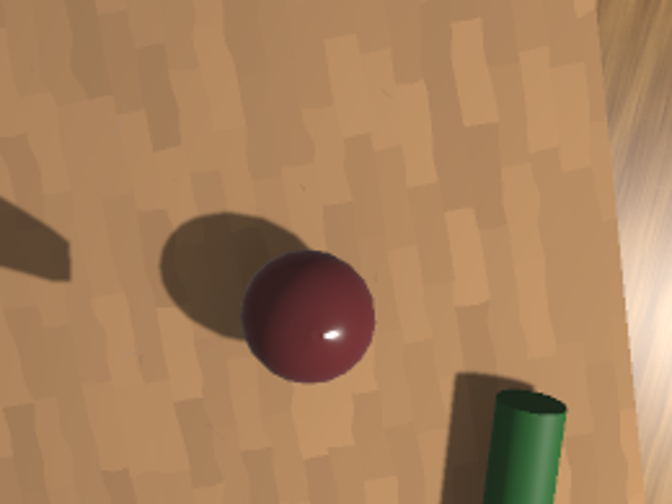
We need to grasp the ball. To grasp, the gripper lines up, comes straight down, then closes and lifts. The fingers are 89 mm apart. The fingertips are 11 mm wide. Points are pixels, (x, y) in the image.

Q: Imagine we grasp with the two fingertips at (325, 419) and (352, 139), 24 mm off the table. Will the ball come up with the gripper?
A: Yes
